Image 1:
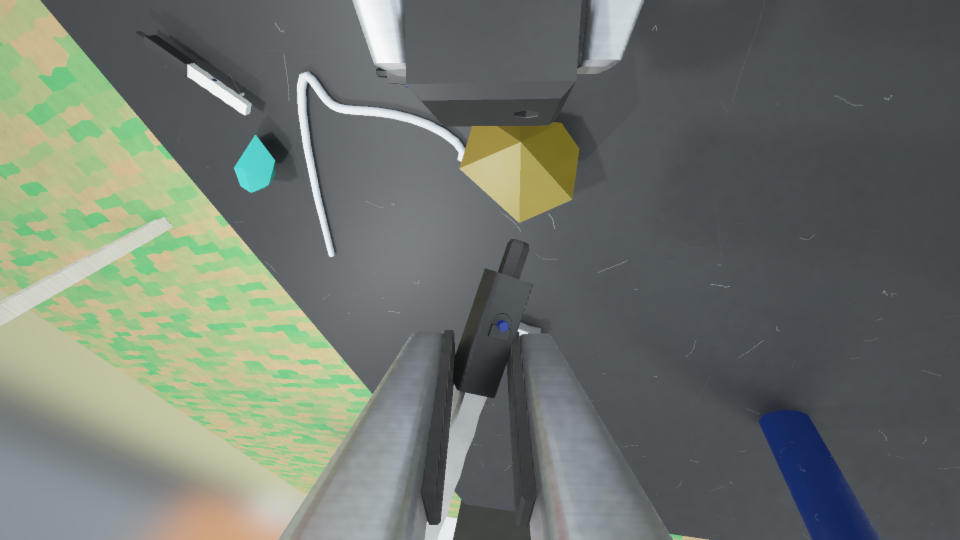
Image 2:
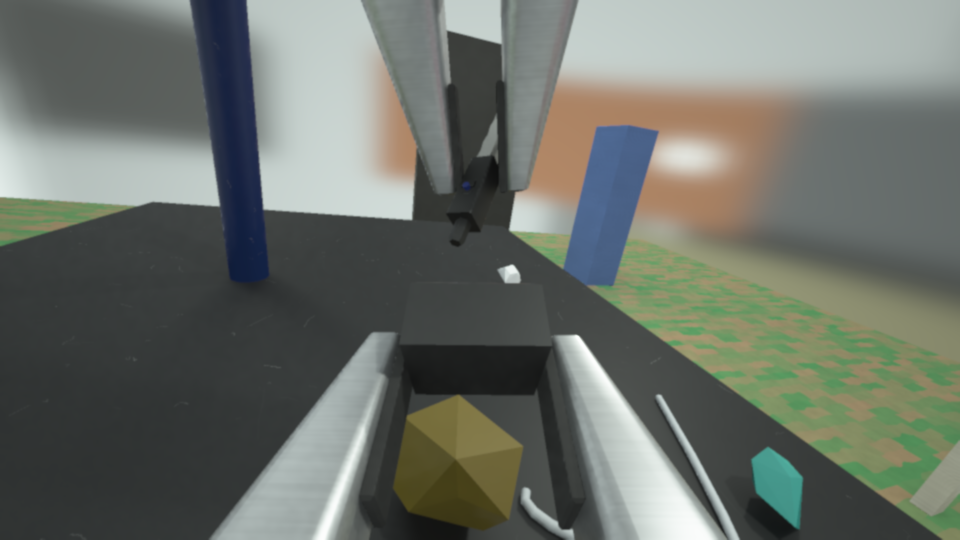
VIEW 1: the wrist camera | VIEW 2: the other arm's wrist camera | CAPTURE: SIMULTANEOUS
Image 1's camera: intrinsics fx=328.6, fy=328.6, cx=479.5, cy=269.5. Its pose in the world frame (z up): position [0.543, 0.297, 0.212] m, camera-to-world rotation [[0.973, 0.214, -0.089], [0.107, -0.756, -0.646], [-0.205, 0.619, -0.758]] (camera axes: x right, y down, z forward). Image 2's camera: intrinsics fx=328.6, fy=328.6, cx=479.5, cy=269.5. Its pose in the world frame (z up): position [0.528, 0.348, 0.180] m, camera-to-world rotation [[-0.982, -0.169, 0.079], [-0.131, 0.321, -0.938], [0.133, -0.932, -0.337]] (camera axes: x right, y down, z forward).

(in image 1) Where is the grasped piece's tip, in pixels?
(520, 241)

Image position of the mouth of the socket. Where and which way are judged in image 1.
(526, 114)

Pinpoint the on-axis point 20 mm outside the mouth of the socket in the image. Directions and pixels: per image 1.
(522, 220)

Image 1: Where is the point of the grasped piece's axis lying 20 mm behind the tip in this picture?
(489, 330)

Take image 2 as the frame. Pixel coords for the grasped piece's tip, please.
(455, 243)

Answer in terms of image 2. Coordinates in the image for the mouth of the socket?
(448, 308)

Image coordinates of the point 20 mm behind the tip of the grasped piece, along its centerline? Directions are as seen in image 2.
(475, 193)

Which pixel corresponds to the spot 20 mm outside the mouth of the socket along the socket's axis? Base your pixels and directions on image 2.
(453, 248)

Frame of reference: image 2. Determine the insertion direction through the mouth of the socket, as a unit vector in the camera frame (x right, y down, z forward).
[0.00, 0.74, -0.67]

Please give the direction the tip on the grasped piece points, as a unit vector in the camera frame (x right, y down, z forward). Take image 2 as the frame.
[-0.29, 0.83, -0.48]

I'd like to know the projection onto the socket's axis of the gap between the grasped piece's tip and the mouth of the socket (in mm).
24.5

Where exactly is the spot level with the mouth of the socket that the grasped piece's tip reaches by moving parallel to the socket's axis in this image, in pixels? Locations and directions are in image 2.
(450, 313)

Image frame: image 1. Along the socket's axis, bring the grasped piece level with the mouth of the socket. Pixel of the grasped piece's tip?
(524, 117)

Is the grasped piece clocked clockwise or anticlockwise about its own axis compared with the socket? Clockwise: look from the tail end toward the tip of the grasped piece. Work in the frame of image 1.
Clockwise

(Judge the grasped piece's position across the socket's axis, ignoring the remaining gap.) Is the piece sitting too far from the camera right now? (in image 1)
Yes

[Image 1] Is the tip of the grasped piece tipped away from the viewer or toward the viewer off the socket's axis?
Away

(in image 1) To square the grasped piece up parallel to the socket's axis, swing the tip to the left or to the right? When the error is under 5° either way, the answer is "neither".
Left

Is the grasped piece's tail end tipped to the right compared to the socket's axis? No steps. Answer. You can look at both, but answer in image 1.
No

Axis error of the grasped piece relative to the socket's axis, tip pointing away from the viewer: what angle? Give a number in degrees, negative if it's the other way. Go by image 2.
+14

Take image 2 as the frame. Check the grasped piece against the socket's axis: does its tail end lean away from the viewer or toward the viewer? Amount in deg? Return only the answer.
14° toward
